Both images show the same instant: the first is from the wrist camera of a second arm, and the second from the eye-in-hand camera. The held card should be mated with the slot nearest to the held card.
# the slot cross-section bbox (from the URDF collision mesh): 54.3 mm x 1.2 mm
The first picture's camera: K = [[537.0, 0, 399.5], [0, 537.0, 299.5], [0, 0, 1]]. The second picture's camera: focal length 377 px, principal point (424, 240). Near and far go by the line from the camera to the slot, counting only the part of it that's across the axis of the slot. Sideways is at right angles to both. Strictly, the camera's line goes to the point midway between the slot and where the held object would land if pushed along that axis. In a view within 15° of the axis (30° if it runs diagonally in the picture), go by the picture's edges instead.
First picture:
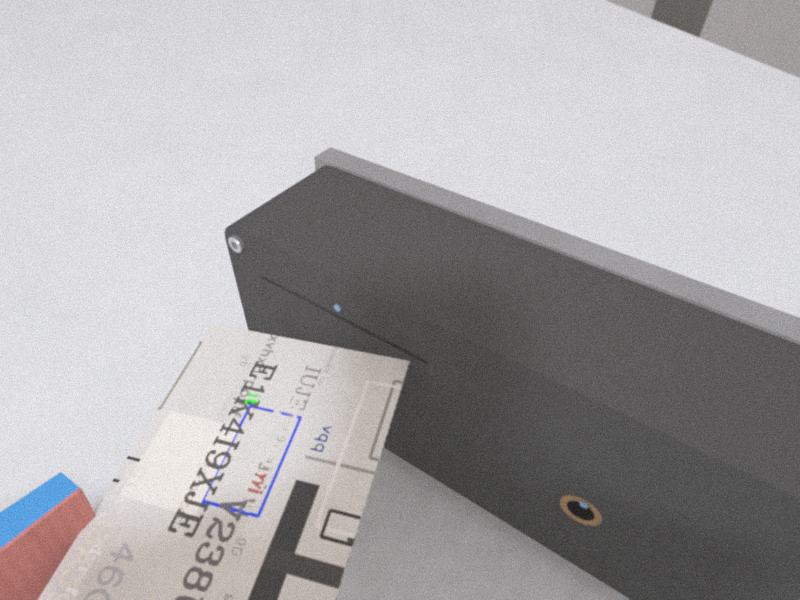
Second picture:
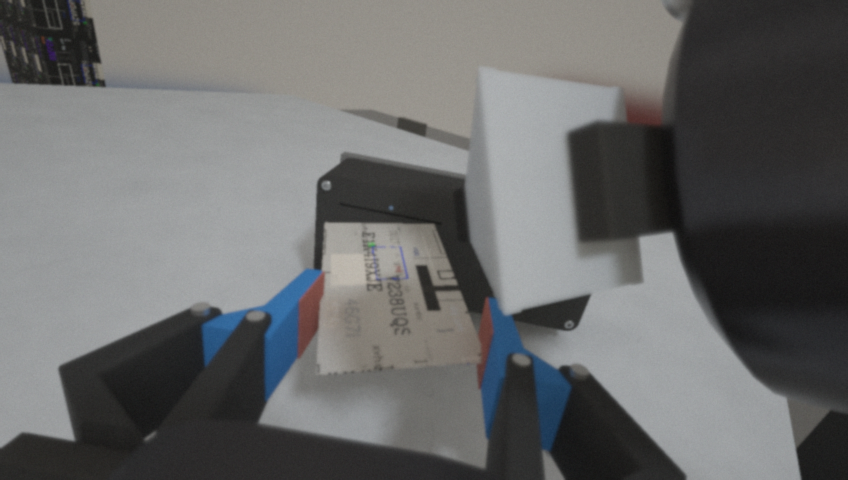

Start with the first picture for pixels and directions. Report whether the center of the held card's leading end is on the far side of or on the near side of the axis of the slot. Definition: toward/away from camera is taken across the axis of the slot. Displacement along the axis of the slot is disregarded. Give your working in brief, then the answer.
The first picture: tip at (306, 341), slot at (338, 316)
The second picture: tip at (381, 224), slot at (390, 213)
Let g be the gap along the axis, d the offset away from the first picture's camera, and s the offset downward in the first picture
s ≈ -0.9 mm
In the first picture it looks 10.3 mm out along the axis: 0.85 g + 0.53 d = 10.3
In the second picture it looks 6.7 mm out along the axis: 0.4 g + 0.89 d + 0.22 s = 6.7
Solving: g = 10.1 mm, d = 3.2 mm
Answer: far side

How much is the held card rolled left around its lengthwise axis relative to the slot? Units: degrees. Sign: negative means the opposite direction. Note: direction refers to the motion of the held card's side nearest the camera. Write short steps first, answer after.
Across its tip, its midline runs from (216, 324) to (404, 360)
Matched to the slot, that would run from (215, 322) to (404, 362)
So it's rolled about 2° left
Answer: 2

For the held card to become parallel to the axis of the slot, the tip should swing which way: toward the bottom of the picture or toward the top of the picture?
down

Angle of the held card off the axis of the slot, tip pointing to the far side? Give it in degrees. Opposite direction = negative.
5
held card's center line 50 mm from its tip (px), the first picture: (211, 544)
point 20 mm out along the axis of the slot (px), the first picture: (285, 365)
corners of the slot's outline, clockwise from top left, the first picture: (264, 276), (423, 359), (423, 362), (265, 280)
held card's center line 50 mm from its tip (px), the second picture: (392, 291)
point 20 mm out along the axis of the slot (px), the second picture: (382, 228)
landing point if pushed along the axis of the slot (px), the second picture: (385, 216)
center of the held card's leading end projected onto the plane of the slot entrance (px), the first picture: (331, 318)

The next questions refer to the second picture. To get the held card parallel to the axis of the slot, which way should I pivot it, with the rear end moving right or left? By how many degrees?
left, 20°
